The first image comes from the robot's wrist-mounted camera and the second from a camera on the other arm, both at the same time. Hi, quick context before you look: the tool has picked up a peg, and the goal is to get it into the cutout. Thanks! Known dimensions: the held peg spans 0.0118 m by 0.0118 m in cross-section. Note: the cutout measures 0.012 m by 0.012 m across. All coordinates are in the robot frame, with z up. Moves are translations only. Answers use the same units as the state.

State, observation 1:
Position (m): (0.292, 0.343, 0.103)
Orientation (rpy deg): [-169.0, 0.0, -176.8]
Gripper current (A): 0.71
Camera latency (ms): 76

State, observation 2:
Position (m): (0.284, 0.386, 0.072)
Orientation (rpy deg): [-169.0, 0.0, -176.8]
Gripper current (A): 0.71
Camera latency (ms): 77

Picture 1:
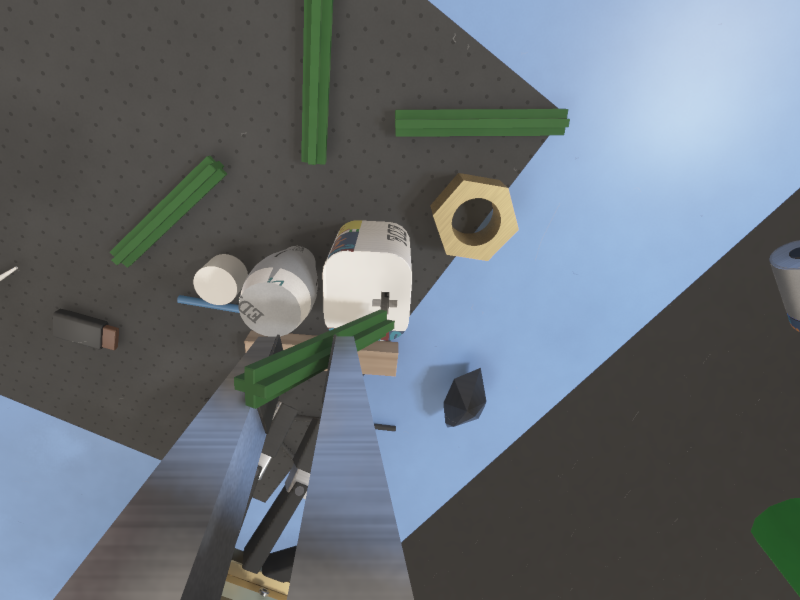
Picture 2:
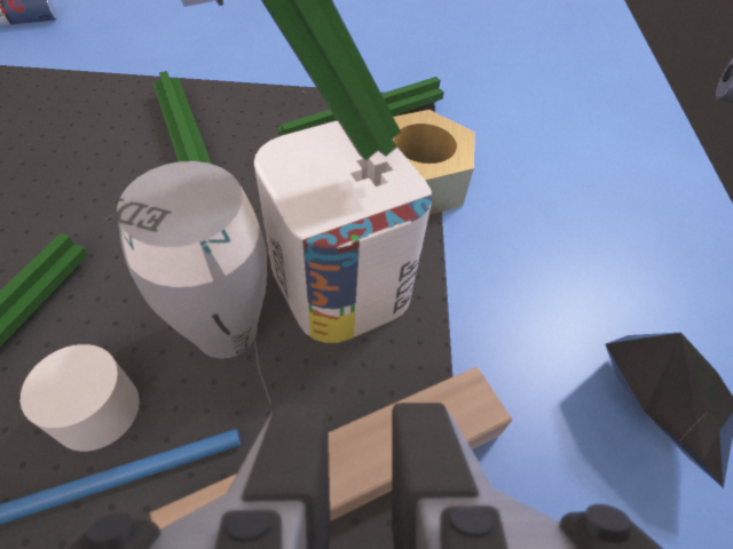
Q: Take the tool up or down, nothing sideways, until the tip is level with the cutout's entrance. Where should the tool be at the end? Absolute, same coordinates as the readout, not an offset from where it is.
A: (0.284, 0.386, 0.060)
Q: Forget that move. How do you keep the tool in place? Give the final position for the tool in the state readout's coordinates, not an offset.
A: (0.284, 0.386, 0.072)
